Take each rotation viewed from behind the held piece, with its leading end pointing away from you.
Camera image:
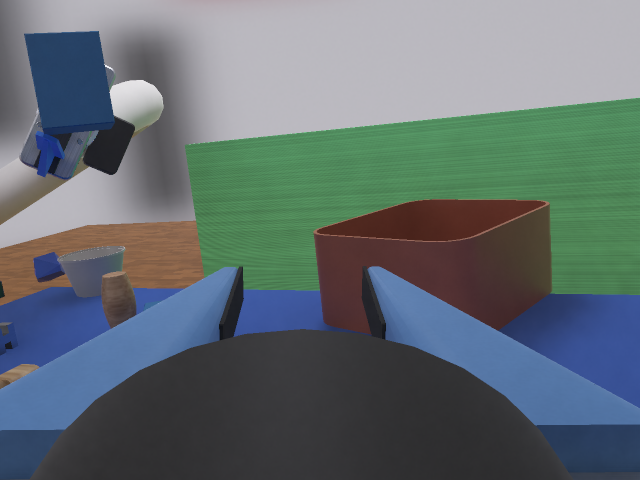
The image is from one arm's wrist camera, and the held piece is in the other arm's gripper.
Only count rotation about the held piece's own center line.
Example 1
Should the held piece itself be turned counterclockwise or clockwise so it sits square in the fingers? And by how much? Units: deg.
32 degrees counterclockwise
